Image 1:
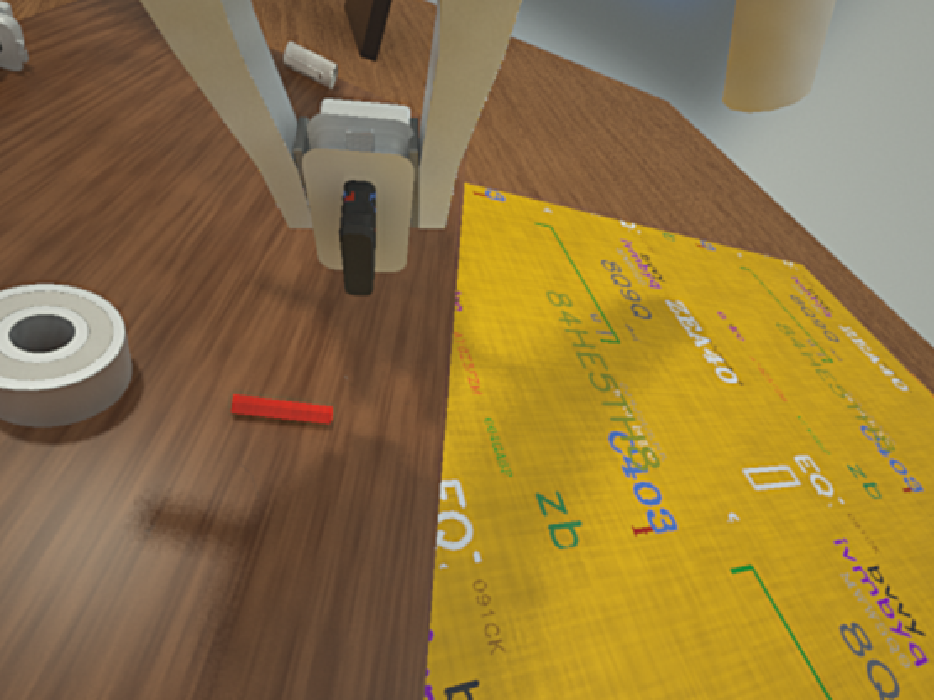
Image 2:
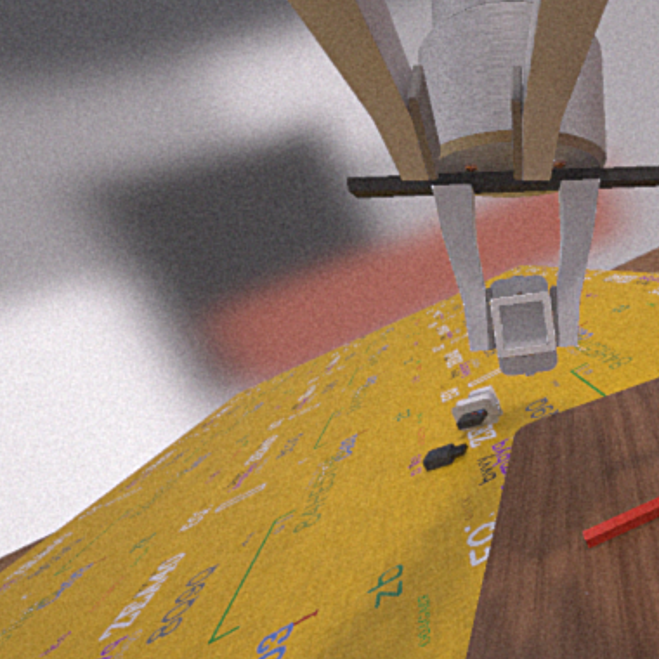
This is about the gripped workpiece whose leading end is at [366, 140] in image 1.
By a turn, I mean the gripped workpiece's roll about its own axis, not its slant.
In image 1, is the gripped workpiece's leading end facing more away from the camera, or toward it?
Away
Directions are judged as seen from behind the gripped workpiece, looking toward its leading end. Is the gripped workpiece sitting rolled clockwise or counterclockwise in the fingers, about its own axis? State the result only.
Clockwise
